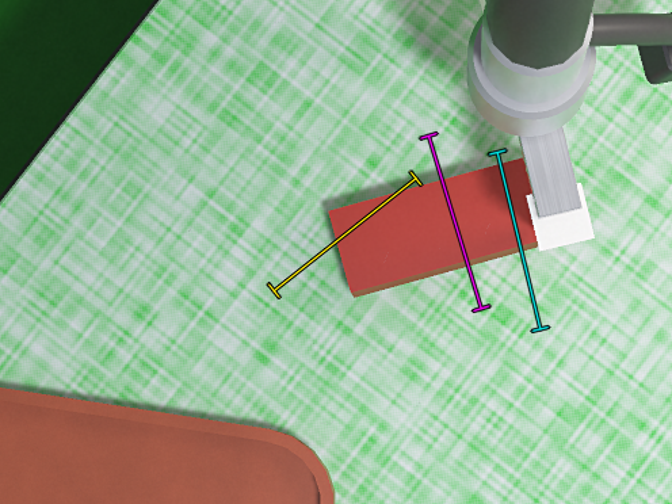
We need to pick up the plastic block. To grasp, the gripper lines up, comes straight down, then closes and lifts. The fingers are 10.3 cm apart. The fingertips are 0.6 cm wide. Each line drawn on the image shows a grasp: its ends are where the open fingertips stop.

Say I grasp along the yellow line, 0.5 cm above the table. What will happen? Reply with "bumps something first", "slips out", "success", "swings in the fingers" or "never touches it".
slips out
